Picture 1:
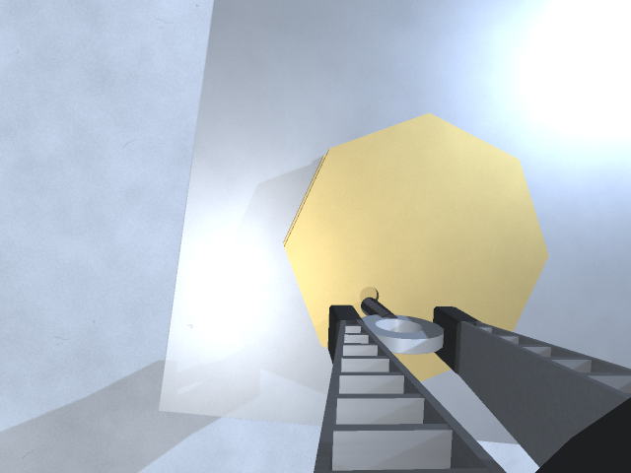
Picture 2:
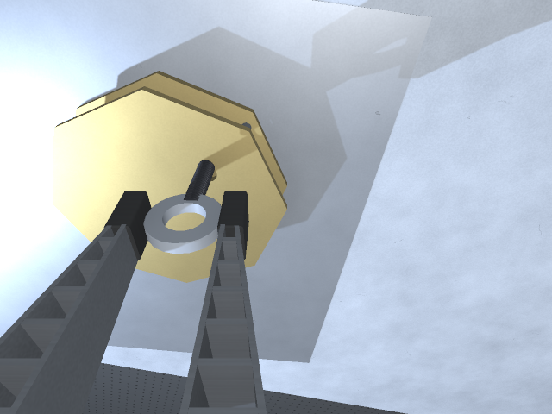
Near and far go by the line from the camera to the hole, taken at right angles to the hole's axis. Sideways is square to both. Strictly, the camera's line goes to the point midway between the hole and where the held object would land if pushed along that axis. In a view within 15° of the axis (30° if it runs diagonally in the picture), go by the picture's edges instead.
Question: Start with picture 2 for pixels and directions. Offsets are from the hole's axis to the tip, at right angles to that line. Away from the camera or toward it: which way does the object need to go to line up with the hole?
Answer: away
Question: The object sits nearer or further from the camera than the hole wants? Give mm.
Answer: Nearer, 3.9 mm.
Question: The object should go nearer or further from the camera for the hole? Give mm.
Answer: Further, 3.9 mm.
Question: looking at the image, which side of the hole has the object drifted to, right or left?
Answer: left
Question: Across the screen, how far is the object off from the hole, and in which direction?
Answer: 1.7 mm to the left
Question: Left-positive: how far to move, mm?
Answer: -1.7 mm
